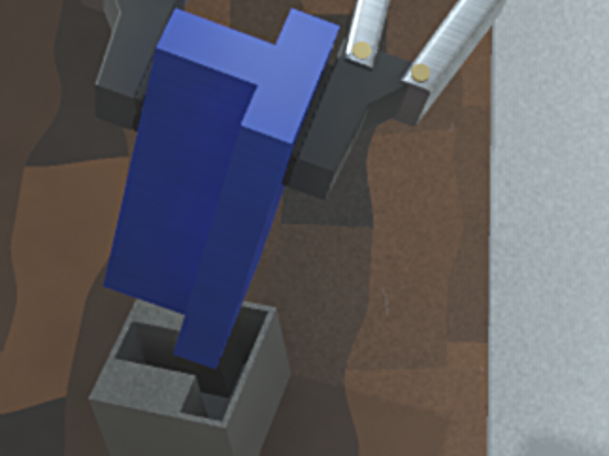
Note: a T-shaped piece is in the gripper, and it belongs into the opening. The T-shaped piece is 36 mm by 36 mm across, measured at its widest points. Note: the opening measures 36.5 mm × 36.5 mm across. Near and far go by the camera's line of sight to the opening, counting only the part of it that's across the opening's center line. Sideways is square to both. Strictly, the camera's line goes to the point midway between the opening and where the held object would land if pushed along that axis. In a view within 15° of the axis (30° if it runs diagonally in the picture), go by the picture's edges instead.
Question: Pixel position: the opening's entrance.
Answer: (184, 352)

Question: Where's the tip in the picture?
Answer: (175, 290)

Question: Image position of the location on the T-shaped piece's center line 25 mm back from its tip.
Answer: (188, 243)

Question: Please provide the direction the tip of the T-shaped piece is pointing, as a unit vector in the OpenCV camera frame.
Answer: [-0.31, 0.60, 0.74]

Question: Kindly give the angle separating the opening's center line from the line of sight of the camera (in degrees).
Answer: 35

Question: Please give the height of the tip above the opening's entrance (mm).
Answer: 24.3

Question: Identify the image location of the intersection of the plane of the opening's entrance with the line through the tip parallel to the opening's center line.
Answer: (189, 340)

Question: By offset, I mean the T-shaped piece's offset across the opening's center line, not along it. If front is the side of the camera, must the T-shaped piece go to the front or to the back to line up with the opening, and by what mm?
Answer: To the front, 3.3 mm.

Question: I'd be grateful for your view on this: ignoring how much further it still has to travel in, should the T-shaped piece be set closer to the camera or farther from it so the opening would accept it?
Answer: closer

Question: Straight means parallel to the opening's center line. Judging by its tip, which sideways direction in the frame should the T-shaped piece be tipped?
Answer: Right

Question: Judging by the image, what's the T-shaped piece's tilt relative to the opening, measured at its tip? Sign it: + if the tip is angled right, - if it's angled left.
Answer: -15°

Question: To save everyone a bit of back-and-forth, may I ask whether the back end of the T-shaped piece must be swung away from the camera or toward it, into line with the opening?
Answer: Away

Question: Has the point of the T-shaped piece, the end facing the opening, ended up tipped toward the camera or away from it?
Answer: Away from it

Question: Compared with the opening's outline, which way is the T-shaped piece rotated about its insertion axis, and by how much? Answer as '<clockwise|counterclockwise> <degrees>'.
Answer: counterclockwise 2

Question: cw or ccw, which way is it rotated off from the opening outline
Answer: ccw

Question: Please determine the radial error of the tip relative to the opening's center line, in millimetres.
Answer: 4.1
